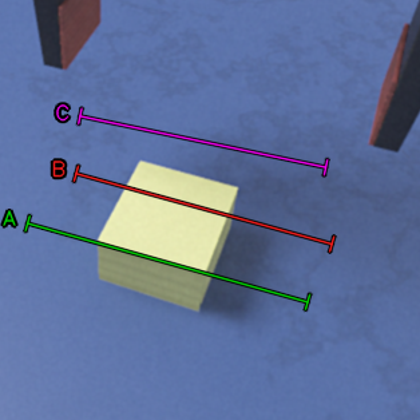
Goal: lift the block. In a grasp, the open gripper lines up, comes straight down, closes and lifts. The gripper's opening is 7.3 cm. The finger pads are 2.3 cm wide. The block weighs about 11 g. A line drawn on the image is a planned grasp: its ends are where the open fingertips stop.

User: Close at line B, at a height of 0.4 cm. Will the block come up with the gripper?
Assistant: Yes.
